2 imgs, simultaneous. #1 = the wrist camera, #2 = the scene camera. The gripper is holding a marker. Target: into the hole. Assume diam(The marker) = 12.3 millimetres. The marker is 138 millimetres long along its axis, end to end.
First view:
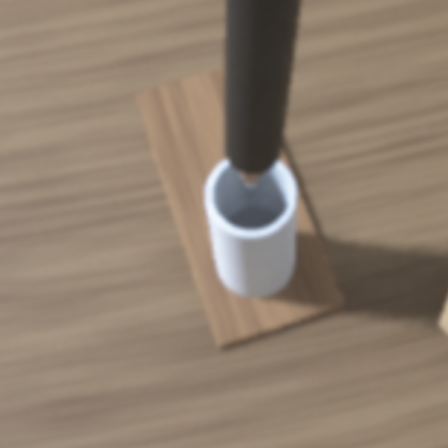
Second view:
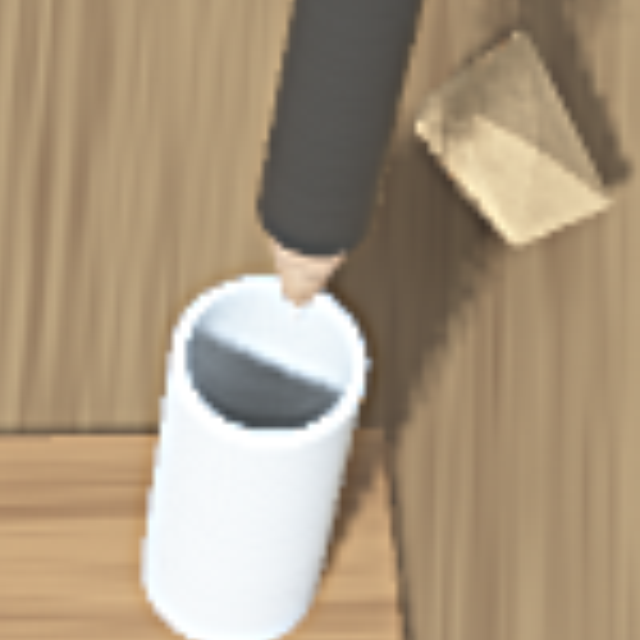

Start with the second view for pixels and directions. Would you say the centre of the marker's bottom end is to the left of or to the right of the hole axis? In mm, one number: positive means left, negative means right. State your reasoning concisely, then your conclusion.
Lower end at [293, 318], hole at [269, 358]
Gap along the axis ≈ 10.2 mm
Pushed straight in, it lands at [285, 363]
Its miss has a component of 16.6 px right
Scale that way ≈ 9.12 px/mm
Offset = 16.6 / 9.12 = 1.8 mm
Answer: -1.8
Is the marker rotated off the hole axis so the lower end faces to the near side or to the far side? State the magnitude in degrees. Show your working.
If it were straight, the marker would be seen about 30° from end-on
It's seen about 33° from end-on
Its upper end leans 33 - 30 = 3° to the far side, so its lower end points to the near side
Answer: near side, 3°
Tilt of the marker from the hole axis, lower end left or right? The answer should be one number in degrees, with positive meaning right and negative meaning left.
0
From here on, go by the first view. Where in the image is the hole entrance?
[251, 194]
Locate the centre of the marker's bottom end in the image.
[250, 185]
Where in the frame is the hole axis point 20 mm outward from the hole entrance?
[249, 161]
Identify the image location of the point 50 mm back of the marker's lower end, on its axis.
[257, 86]
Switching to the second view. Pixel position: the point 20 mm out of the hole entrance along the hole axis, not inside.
[285, 267]
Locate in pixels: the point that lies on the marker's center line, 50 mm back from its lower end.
[348, 45]
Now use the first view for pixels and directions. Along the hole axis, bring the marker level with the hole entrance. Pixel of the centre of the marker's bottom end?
[251, 201]
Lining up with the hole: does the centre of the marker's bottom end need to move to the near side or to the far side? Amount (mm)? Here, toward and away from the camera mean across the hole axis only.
far side, 1.8 mm
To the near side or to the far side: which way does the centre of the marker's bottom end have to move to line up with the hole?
far side
